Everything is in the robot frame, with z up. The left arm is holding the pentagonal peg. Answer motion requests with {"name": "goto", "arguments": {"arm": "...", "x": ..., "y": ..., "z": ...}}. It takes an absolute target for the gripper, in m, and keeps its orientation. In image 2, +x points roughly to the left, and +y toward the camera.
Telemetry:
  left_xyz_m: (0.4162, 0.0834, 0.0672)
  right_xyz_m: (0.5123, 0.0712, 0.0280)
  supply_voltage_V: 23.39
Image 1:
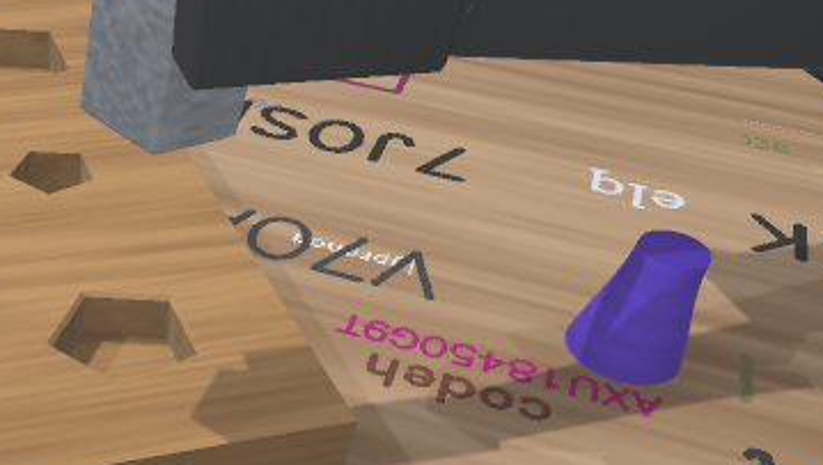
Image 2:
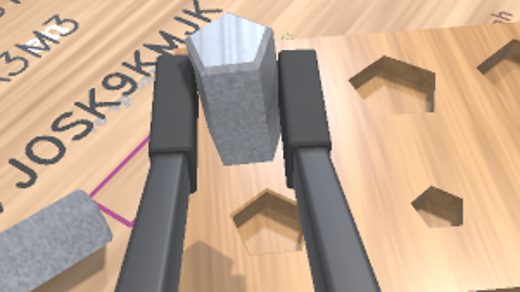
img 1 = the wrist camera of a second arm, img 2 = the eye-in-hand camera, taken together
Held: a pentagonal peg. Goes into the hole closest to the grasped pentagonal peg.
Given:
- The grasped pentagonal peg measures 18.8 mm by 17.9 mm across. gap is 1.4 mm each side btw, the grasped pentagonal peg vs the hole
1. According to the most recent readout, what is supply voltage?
23.39 V

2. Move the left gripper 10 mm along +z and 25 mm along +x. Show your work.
Now at (0.4162, 0.0834, 0.0672)
Move by (0.0250, 0.0000, 0.0100)
x: 0.4162 + 0.0250 = 0.4412
y: 0.0834 + 0.0000 = 0.0834
z: 0.0672 + 0.0100 = 0.0772
Final answer: {"name": "goto", "arguments": {"arm": "left", "x": 0.4412, "y": 0.0834, "z": 0.0772}}

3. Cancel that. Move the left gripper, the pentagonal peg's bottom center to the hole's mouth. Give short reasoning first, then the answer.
Now at (0.4162, 0.0834, 0.0672)
Move by (-0.0060, -0.0013, -0.0373)
x: 0.4162 - 0.0060 = 0.4102
y: 0.0834 - 0.0013 = 0.0821
z: 0.0672 - 0.0373 = 0.0299
Final answer: {"name": "goto", "arguments": {"arm": "left", "x": 0.4102, "y": 0.0821, "z": 0.0299}}
